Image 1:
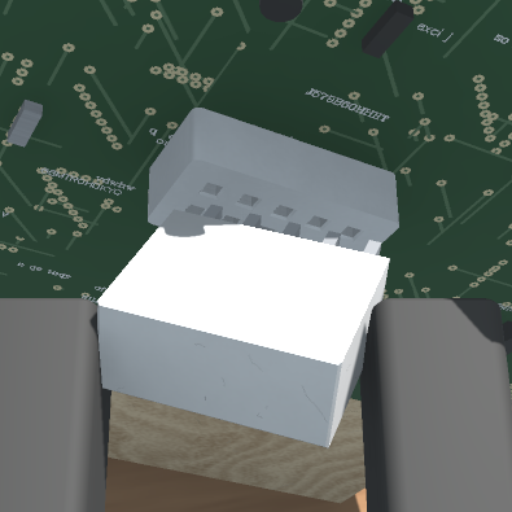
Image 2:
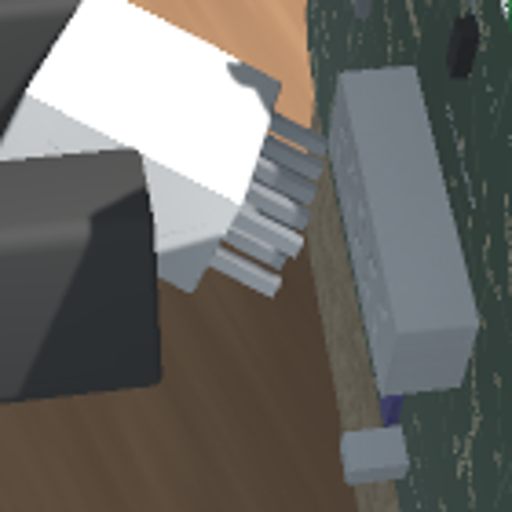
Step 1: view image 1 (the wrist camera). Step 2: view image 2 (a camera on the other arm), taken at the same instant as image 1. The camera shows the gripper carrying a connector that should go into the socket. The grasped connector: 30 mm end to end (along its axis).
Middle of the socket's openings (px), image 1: (273, 223)
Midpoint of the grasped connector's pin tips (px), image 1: (292, 246)
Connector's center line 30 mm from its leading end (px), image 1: (212, 376)
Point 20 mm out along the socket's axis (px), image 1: (276, 358)
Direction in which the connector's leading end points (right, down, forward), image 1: [0.31, -0.54, 0.78]
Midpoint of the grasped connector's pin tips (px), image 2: (302, 215)
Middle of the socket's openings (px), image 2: (359, 230)
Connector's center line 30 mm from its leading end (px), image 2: (40, 78)
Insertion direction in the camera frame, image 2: [0.99, -0.08, 0.12]
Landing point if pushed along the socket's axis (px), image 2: (364, 208)
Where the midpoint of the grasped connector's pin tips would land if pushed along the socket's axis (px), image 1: (291, 204)
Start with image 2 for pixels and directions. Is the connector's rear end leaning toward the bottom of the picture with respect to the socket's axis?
No
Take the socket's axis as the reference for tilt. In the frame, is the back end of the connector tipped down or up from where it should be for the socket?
up
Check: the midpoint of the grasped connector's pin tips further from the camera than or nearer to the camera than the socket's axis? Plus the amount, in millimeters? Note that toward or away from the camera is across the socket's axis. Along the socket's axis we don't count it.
Nearer, 4 mm
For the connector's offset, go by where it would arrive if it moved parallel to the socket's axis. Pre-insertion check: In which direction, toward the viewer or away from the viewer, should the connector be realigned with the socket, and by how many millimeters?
Away from the viewer, 4 mm
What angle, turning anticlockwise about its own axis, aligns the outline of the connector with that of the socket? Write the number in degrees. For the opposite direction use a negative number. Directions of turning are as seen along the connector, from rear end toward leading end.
-27
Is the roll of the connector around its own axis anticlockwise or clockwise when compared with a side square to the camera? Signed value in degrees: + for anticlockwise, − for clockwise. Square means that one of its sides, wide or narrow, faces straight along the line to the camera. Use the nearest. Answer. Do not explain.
-30
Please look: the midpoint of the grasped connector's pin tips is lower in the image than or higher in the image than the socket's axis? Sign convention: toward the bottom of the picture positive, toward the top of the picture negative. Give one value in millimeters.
-2
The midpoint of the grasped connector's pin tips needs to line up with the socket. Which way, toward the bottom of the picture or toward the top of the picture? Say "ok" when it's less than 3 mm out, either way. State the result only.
ok
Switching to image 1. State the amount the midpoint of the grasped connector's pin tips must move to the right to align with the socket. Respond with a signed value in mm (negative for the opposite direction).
-2
